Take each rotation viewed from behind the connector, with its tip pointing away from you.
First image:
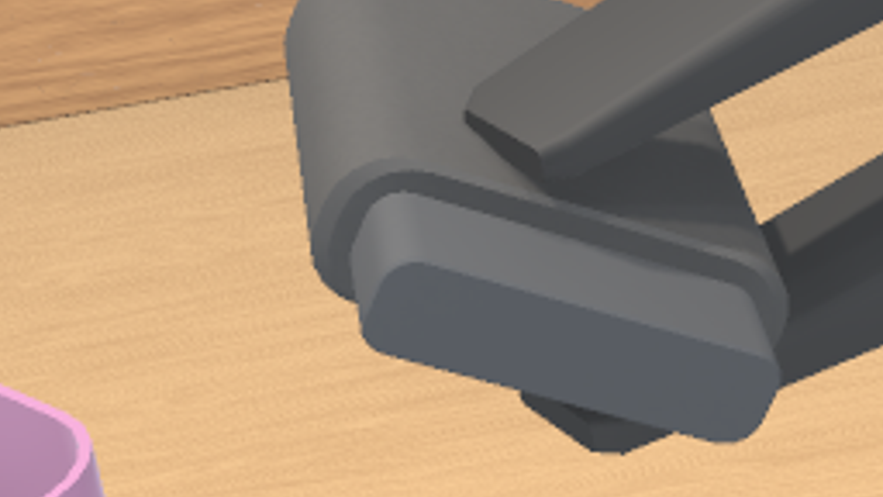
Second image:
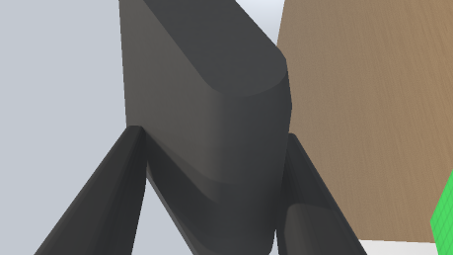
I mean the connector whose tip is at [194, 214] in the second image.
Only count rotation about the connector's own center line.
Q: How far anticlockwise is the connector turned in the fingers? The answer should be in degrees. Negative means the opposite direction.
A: 32
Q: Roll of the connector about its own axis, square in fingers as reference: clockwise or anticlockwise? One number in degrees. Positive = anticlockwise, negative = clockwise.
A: 32
